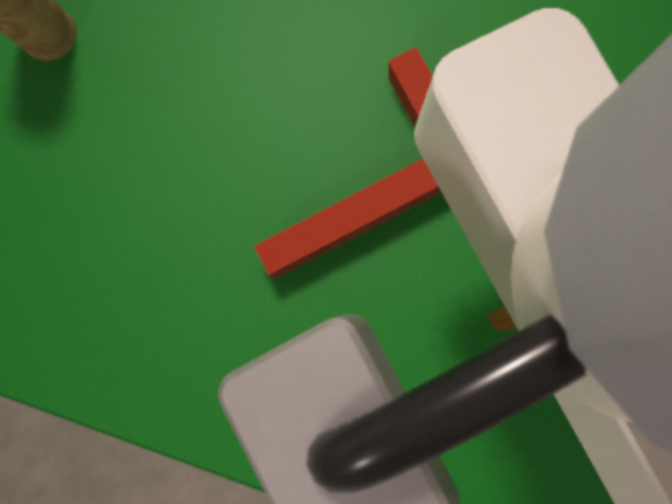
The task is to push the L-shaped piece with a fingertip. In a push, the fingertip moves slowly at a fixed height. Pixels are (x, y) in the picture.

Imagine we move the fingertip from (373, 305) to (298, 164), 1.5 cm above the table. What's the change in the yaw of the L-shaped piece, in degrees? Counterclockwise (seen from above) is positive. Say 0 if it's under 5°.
-37
